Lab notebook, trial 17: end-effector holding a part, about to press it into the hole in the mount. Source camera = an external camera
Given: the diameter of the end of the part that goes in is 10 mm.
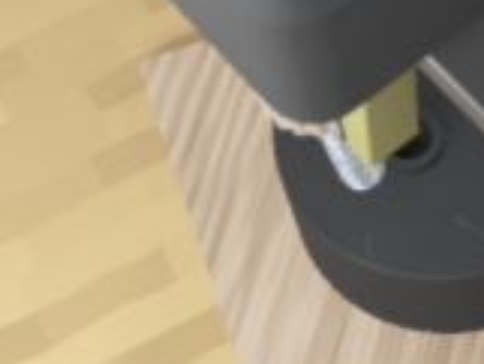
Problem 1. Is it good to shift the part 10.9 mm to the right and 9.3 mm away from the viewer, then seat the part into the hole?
Not yet. Swing the part's top 6 degrees to the right, pivoting on its tip. Then make that move, and slide it straight in.
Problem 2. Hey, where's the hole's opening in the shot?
[408, 137]
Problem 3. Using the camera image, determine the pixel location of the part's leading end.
[363, 168]
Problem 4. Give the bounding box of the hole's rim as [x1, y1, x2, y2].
[384, 116, 432, 159]
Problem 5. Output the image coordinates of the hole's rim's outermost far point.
[403, 117]
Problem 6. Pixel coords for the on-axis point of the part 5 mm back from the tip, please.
[358, 159]
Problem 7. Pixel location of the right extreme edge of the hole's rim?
[432, 132]
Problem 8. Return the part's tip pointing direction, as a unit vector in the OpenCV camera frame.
[0.07, 0.40, 0.91]
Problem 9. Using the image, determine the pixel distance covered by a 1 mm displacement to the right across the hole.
4.5
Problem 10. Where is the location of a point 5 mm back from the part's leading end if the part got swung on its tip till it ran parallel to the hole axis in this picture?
[360, 158]
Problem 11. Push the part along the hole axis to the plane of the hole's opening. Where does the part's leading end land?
[367, 184]
